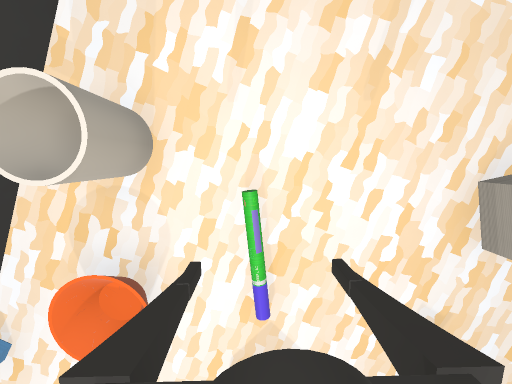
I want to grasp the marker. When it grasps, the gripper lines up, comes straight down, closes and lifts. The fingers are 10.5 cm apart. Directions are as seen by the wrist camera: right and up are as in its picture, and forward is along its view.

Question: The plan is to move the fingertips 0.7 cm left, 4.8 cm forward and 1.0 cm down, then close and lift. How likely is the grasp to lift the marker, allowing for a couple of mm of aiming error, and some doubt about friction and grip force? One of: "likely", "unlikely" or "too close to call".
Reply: unlikely

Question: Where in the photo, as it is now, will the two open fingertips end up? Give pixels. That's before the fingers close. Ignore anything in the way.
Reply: (207, 261) and (308, 259)

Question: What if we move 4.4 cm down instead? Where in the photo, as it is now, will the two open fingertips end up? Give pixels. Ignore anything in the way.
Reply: (201, 323) and (331, 320)

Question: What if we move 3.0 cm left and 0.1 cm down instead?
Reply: (163, 269) and (294, 267)

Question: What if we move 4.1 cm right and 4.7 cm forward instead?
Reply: (252, 251) and (354, 249)

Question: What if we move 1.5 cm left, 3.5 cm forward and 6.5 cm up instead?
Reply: (195, 188) and (303, 186)
